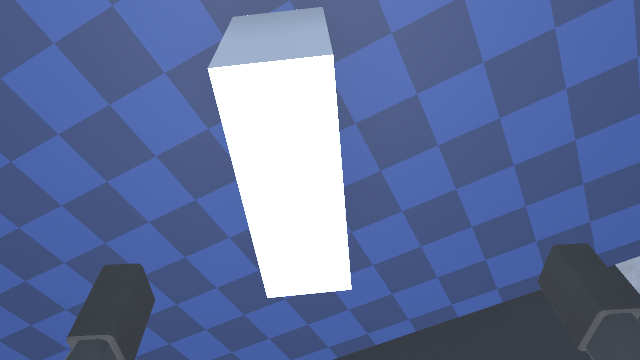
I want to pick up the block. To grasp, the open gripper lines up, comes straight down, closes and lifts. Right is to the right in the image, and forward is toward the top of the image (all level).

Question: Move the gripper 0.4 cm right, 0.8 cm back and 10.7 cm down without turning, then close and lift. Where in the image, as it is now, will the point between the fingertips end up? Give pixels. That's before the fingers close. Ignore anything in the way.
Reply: (333, 119)

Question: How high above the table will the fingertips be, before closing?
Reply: 2.2 cm

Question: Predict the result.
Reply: It's held firmly, and lifts cleanly.
